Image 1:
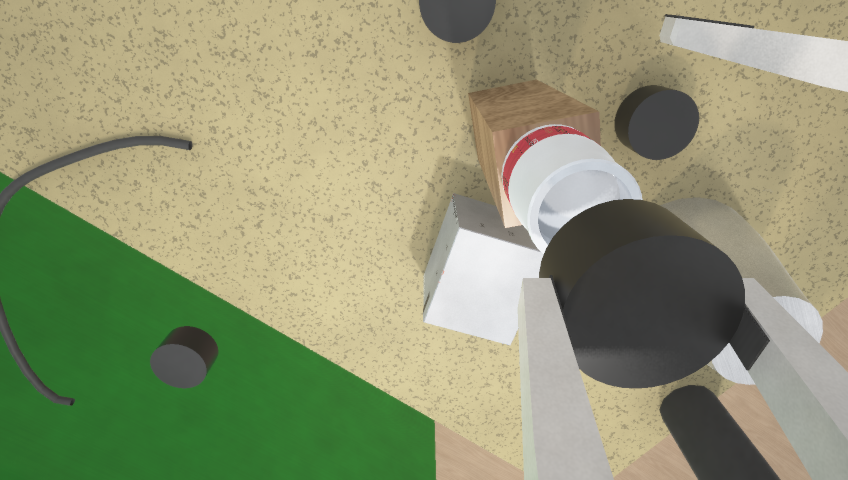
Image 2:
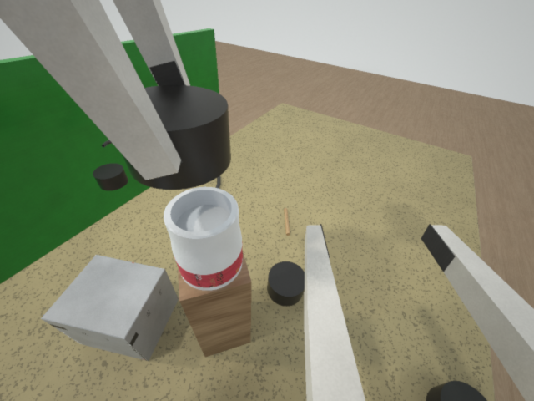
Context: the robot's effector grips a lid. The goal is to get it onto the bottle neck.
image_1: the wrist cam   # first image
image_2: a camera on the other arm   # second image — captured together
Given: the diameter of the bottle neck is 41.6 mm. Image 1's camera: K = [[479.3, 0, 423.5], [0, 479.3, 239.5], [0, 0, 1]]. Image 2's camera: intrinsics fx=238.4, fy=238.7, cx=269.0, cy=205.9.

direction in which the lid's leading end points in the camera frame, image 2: [-0.06, 0.72, 0.69]
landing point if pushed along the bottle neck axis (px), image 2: [193, 208]
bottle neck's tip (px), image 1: [585, 215]
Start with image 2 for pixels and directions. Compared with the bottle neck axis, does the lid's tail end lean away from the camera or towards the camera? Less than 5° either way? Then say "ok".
ok
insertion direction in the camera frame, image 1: [0.00, -0.41, 0.91]
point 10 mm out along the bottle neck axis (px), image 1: [594, 226]
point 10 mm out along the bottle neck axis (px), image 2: [199, 196]
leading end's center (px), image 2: [182, 159]
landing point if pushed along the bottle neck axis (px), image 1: [582, 227]
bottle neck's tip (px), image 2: [201, 209]
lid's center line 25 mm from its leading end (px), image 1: [650, 316]
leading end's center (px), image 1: [614, 270]
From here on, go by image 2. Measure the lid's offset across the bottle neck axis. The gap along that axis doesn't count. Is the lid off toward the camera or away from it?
away
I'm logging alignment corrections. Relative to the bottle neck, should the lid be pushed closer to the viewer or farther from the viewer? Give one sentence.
It should be pushed closer to the viewer.
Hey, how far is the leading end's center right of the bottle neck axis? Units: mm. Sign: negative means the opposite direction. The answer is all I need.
-4.4
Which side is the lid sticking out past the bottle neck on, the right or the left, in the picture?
left
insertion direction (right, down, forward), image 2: [-0.06, 0.72, 0.69]
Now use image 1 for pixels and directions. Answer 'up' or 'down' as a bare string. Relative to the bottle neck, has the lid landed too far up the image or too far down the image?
down
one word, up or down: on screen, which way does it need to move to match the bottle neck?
up
